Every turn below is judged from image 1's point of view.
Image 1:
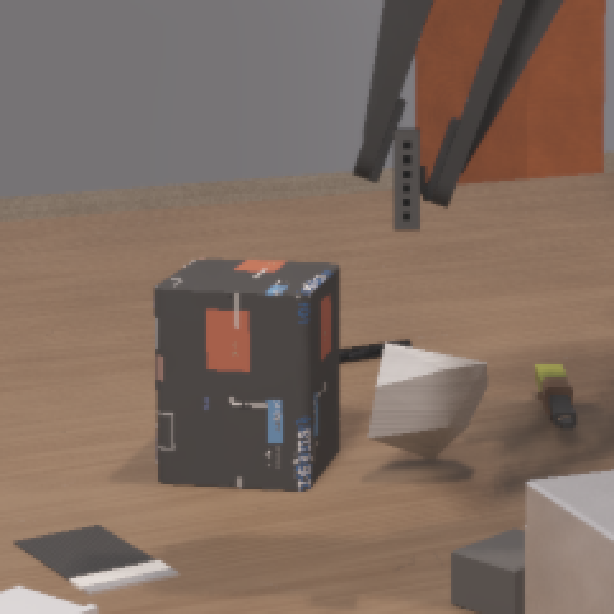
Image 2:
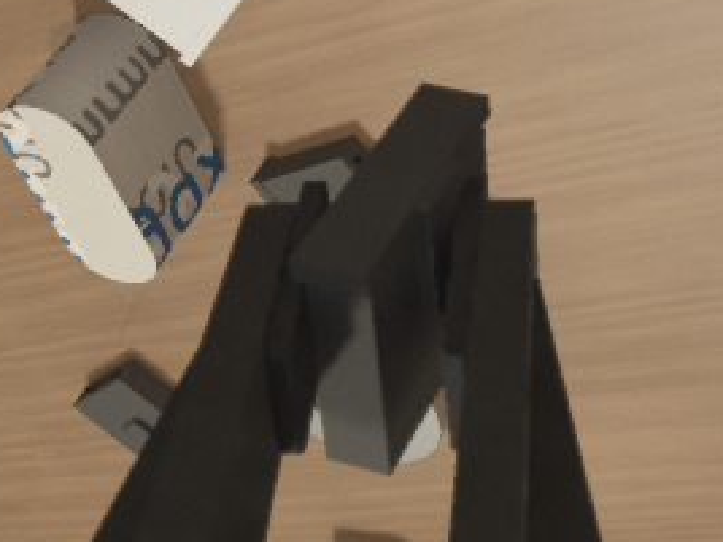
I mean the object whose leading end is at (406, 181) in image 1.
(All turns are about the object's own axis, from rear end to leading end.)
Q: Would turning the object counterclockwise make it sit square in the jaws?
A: no
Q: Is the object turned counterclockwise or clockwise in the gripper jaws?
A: counterclockwise
